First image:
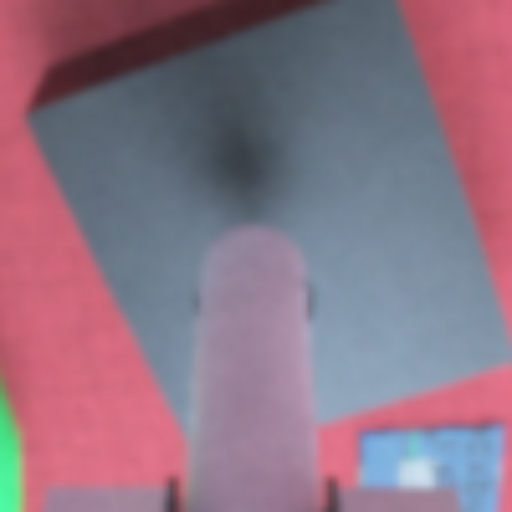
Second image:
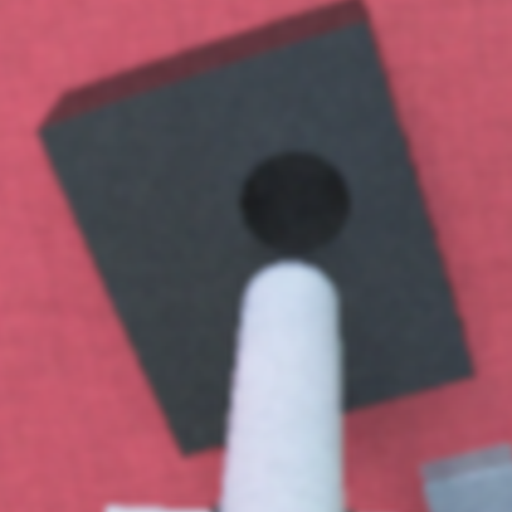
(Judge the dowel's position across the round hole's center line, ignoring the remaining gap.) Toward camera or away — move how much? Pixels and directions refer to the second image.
12 mm toward the camera.
